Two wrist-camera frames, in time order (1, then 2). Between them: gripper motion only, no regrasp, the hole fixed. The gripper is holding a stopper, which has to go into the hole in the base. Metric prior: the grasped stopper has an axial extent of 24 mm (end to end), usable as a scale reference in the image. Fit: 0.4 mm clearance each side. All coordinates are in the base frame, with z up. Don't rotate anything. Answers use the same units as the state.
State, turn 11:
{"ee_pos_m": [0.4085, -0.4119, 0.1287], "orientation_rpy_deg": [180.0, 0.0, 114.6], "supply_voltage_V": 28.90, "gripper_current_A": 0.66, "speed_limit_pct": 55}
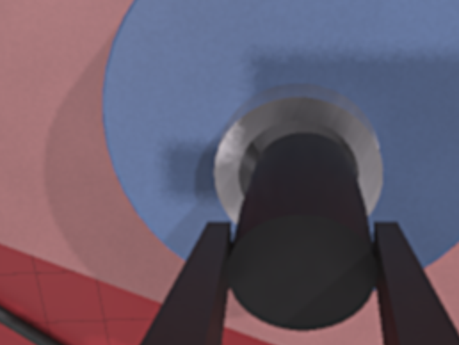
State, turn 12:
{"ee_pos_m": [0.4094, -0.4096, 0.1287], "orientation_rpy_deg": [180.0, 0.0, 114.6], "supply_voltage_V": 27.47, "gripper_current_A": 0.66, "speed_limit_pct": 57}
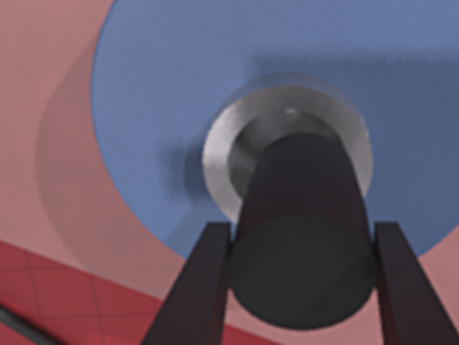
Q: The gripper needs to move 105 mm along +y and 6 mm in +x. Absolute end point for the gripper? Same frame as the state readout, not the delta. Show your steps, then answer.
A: Now at [0.4094, -0.4096, 0.1287]
Move by [0.0060, 0.1050, 0.0000]
x: 0.4094 + 0.0060 = 0.4154
y: -0.4096 + 0.1050 = -0.3046
z: 0.1287 + 0.0000 = 0.1287
Answer: [0.4154, -0.3046, 0.1287]

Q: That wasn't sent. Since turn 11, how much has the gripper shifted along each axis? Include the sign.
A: [0.0009, 0.0023, 0.0000]
